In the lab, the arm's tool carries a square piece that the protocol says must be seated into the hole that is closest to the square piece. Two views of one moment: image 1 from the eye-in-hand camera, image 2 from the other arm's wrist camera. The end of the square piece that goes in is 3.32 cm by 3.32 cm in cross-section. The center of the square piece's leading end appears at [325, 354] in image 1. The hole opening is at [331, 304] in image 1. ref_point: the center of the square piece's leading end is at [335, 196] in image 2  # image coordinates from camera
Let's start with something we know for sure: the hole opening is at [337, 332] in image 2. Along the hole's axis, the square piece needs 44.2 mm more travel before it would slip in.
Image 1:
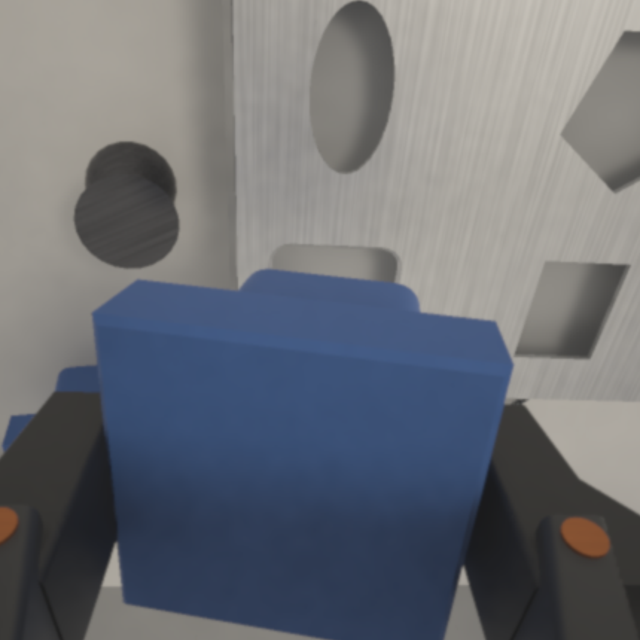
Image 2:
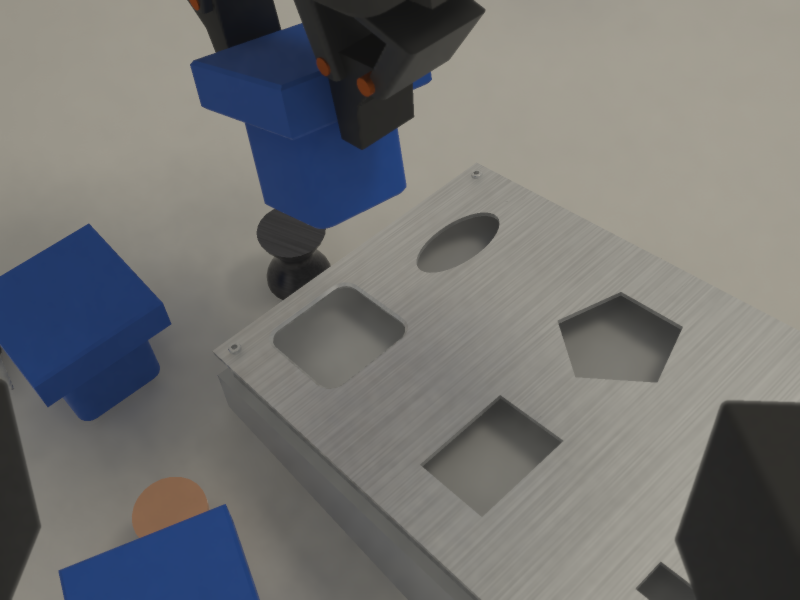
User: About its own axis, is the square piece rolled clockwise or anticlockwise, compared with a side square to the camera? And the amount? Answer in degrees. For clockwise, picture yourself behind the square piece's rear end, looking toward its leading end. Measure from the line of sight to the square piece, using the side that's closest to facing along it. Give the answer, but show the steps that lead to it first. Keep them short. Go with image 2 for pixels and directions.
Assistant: Across its leading end, its midline runs from [292, 216] to [376, 177]
Square to the camera, that would run from [283, 206] to [387, 186]
So it's rolled about 32° anticlockwise
Answer: Anticlockwise, 32°
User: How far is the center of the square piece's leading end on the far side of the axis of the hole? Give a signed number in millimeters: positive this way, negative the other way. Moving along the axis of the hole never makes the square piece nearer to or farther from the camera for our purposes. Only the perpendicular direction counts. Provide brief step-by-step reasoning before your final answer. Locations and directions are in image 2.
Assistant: Image 2: leading end at [335, 196], hole at [337, 332]
Image 1: leading end at [325, 354], hole at [331, 304]
Let g be the gap along the axis, d the offset away from image 2's camera, and s the offset to the right in image 2
s ≈ 10.7 mm
In image 2 it looks 38.6 mm out along the axis: 0.69 g + 0.72 d - 0.02 s = 38.6
In image 1 it looks 9.6 mm out along the axis: 0.52 g - 0.53 d - 0.67 s = 9.6
Solving: g = 44.1 mm, d = 11.6 mm
Answer: +11.6
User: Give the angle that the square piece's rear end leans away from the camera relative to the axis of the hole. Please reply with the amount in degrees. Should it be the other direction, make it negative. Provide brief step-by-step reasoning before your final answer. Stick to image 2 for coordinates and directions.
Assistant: If it were straight, the square piece would be seen about 52° from end-on
It's seen about 66° from end-on
Its rear end leans 66 - 52 = 14° further from the camera, so its leading end points nearer to the camera
Answer: +14
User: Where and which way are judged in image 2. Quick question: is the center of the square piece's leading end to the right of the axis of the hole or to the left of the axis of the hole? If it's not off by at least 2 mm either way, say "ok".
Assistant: Right
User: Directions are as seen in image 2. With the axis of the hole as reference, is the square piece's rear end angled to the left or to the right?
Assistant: Right
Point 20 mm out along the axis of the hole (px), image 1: [336, 345]
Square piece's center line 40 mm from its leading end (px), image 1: [289, 485]
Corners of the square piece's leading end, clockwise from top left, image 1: [250, 270], [416, 288], [394, 430], [247, 410]
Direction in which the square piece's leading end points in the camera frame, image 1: [0.14, -0.41, 0.90]
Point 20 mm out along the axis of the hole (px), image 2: [324, 289]
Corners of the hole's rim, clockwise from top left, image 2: [265, 337], [344, 279], [411, 327], [329, 391]
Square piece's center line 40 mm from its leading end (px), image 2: [308, 63]
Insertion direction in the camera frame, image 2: [0.15, 0.69, 0.71]
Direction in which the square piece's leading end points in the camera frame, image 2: [0.15, 0.84, 0.52]
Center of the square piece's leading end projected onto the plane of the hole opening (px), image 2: [362, 299]
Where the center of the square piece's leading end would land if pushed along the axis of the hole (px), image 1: [317, 255]
